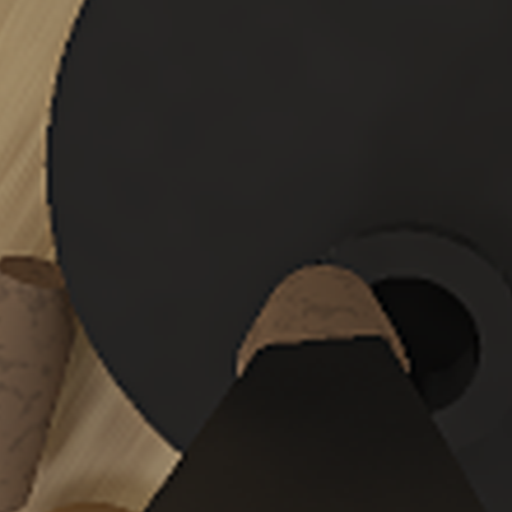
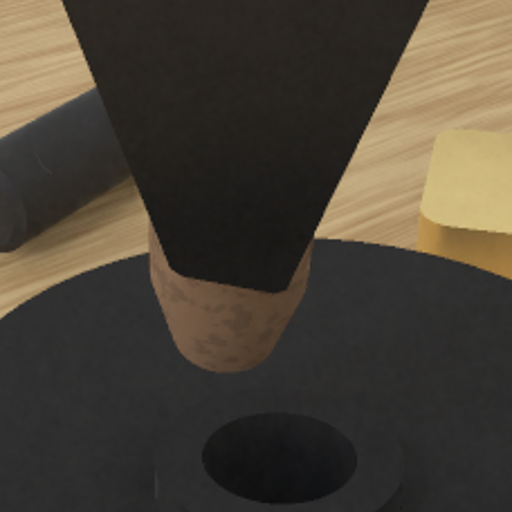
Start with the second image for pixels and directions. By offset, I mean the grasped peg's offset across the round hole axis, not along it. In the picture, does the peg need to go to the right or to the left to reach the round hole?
It needs to go to the right.
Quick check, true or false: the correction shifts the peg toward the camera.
True
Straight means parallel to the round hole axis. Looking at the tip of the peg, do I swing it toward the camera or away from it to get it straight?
Toward
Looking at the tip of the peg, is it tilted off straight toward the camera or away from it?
Away
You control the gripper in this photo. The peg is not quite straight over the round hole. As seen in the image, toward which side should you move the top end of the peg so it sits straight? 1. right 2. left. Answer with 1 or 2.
2
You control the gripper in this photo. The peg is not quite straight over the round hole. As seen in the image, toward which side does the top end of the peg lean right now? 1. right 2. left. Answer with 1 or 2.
1
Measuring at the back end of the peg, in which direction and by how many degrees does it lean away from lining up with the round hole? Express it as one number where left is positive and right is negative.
-3°
